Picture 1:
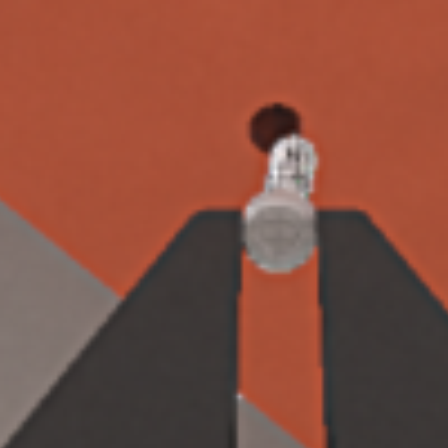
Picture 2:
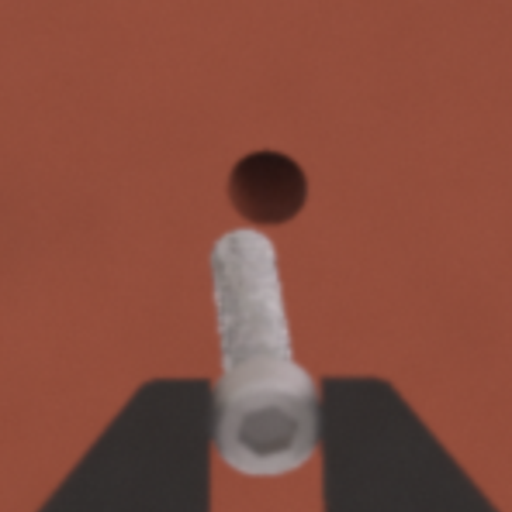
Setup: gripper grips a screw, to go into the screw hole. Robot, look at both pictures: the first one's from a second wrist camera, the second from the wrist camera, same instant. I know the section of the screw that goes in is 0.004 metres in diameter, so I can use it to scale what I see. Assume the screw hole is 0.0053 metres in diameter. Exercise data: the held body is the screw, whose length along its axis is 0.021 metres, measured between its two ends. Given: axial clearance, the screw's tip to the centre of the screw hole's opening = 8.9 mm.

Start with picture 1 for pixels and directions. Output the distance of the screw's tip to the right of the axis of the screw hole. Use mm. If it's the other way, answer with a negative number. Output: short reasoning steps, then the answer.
Tip at [294, 156], screw hole at [276, 129]
Gap along the axis ≈ 8.9 mm
Pushed straight in, it lands at [287, 117]
Its miss has a component of 13.3 px to the right
Scale that way ≈ 10.6 px/mm
Offset = 13.3 / 10.6 = 1.3 mm
Answer: 1.3

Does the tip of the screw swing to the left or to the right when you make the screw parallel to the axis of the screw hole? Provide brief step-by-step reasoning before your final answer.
Tip at [294, 156]
20 mm back along its center line: [278, 234]
If it were straight, that would be at [310, 258]
The difference has a component of 27.9 px to the left
At about 12.45 px/mm, that's 27.9 / 12.45 = 2.2 mm
Its rear end leans asin(2.2 / 20) = 6° that way, so its tip points to the right
Answer: Left

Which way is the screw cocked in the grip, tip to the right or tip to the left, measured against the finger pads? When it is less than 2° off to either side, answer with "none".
Right

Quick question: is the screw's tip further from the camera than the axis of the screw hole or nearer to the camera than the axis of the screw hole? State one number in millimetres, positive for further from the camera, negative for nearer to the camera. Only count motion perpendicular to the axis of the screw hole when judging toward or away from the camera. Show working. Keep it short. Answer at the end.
Picture 1: tip at [294, 156], screw hole at [276, 129]
Picture 2: tip at [242, 256], screw hole at [267, 188]
Let g be the gap along the axis, d the offset away from picture 1's camera, and s the offset to the right in picture 1
s ≈ 1.3 mm
In picture 1 it looks 2.6 mm out along the axis: 0.4 g + 0.92 d - 0.01 s = 2.6
In picture 2 it looks 4.5 mm out along the axis: 0.36 g - 0.9 d + 0.25 s = 4.5
Solving: g = 9.0 mm, d = -1.1 mm
Answer: -1.1

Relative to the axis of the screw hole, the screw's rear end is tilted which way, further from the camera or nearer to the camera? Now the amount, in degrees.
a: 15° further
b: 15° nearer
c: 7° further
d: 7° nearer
d
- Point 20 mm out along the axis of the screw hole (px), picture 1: [289, 223]
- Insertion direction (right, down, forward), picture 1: [-0.06, -0.32, 0.95]
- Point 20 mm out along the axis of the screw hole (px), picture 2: [249, 310]
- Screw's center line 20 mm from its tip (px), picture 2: [266, 425]
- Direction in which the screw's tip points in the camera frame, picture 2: [-0.08, -0.40, 0.91]
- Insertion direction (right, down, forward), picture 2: [0.05, -0.30, 0.95]
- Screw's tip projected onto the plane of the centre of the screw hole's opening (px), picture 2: [250, 204]

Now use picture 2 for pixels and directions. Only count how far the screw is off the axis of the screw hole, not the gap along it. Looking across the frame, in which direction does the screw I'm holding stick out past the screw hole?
To the left.
